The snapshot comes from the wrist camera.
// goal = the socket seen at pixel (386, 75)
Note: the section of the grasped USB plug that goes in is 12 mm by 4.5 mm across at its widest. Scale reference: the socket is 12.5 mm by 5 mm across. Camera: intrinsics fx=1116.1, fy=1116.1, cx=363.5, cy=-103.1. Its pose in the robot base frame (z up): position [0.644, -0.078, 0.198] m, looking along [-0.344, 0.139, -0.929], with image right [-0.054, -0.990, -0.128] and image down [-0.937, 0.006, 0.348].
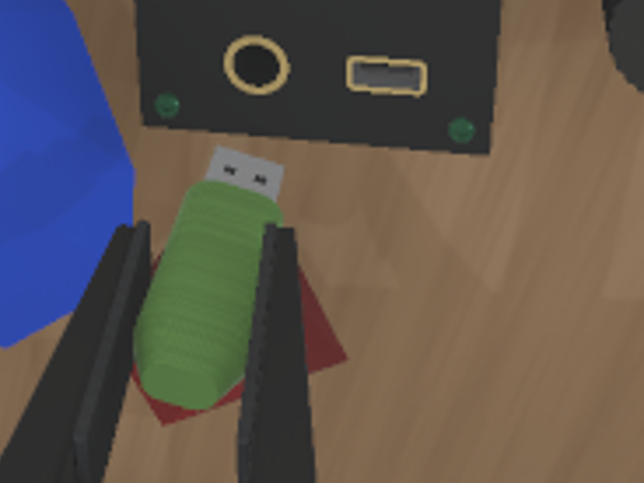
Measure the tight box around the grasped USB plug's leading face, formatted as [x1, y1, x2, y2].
[210, 144, 285, 186]
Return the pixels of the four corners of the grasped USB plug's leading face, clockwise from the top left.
[217, 144], [285, 165], [278, 186], [210, 165]
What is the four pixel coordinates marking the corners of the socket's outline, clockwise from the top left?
[352, 60], [421, 66], [420, 90], [351, 85]
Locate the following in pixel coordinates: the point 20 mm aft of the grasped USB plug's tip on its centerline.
[224, 242]
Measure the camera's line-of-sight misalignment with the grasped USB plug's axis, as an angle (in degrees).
36
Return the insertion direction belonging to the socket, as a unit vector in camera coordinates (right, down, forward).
[0.13, -0.35, 0.93]
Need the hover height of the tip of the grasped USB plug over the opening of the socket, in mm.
21
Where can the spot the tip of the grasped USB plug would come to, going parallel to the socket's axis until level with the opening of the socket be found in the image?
[272, 102]
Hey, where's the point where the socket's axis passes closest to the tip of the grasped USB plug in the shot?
[372, 138]
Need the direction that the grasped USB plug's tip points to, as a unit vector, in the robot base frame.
[0.02, 0.04, -1.00]
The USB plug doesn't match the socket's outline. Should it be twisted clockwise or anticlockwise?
anticlockwise
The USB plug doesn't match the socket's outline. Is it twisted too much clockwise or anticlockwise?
clockwise
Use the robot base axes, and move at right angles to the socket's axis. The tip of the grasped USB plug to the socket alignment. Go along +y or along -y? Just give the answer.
-y
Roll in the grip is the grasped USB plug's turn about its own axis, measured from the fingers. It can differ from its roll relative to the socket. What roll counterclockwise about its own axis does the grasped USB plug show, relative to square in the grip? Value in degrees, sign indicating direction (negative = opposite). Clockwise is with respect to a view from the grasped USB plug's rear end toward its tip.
-16
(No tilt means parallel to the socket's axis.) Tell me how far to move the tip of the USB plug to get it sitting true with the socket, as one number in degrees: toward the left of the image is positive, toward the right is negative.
-3°
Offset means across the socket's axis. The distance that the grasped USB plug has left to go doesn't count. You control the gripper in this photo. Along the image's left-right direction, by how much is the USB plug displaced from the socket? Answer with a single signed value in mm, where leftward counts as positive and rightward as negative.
+18 mm
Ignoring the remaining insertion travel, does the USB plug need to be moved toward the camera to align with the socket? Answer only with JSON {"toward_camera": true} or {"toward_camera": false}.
{"toward_camera": true}
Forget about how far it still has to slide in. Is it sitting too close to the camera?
No
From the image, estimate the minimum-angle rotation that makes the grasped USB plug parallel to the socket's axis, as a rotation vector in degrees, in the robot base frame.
[-2, 1, 0]
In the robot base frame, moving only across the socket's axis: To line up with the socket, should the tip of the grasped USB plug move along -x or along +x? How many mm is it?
6 mm +x
